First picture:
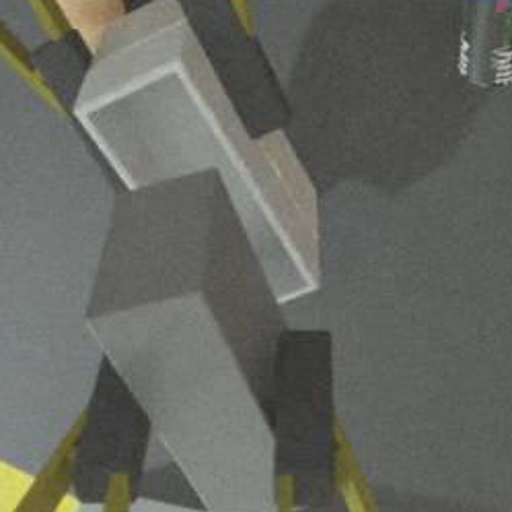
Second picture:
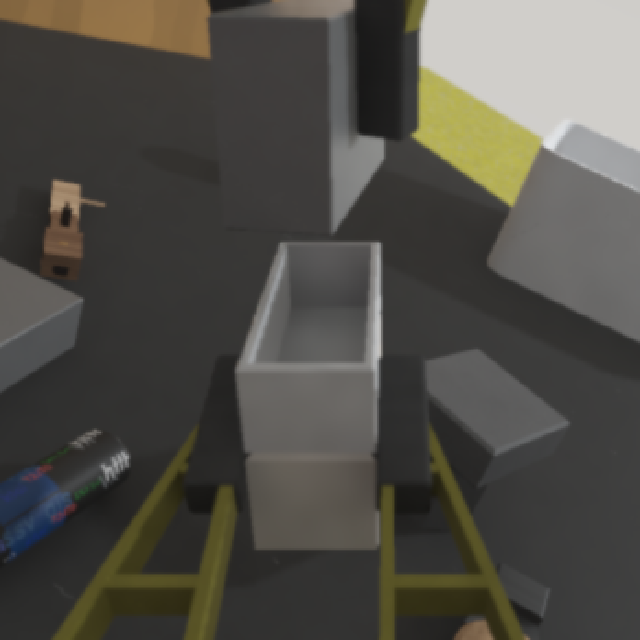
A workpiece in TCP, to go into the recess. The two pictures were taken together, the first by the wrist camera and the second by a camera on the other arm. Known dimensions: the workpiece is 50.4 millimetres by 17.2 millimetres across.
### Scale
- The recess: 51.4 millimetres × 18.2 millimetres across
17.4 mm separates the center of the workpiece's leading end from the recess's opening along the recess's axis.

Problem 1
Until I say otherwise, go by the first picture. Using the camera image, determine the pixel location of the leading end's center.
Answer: (223, 293)
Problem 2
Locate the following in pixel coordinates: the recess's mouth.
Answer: (206, 207)
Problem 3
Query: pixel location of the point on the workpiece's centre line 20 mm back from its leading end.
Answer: (215, 374)
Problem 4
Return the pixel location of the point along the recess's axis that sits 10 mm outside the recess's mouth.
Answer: (202, 238)
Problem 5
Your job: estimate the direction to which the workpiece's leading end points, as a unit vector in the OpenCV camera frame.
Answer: [-0.01, -0.68, 0.73]
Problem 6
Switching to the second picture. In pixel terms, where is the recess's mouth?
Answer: (319, 294)
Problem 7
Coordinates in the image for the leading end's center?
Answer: (316, 189)
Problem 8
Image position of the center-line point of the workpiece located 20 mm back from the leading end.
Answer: (313, 74)
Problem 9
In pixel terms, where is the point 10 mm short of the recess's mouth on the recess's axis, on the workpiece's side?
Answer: (317, 243)
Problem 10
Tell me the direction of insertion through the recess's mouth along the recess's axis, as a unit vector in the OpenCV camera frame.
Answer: [0.00, 0.88, 0.48]
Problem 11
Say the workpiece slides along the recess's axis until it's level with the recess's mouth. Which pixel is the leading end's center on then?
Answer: (320, 278)
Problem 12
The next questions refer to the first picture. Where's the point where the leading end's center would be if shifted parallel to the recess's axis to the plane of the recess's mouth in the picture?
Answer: (228, 236)
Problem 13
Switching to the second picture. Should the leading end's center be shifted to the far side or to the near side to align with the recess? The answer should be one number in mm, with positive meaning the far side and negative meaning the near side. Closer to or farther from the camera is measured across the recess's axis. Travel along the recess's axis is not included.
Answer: -7.7
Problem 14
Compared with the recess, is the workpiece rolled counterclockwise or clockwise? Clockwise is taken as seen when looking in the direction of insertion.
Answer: Clockwise
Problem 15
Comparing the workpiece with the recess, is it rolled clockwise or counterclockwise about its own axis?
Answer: Clockwise
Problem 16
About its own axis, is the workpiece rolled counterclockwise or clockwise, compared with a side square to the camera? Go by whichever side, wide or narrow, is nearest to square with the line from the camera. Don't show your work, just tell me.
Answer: Clockwise
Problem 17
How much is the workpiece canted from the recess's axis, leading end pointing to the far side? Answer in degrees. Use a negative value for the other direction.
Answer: -1
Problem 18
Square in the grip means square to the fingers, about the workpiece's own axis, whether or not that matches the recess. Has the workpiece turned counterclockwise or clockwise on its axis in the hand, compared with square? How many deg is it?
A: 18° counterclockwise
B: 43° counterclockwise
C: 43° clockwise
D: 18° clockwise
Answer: A
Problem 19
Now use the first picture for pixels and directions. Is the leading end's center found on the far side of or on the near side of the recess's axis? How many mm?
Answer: 6.0 mm to the far side
